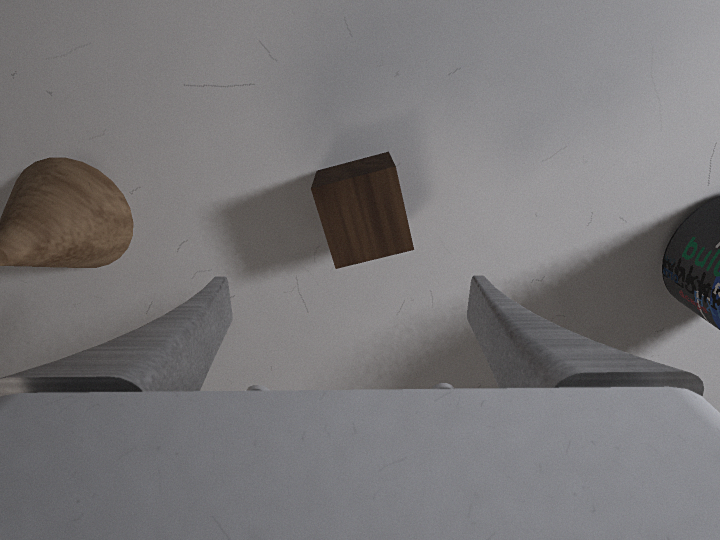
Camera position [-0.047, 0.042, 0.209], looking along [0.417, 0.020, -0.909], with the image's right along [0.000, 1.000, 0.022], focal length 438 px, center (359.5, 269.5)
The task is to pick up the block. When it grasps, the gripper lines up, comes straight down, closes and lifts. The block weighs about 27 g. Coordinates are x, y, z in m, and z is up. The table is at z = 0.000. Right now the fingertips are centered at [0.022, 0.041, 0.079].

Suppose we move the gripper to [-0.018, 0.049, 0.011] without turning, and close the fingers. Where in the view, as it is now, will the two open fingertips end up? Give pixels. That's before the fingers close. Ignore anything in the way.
[276, 143] and [458, 144]

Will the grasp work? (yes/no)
no
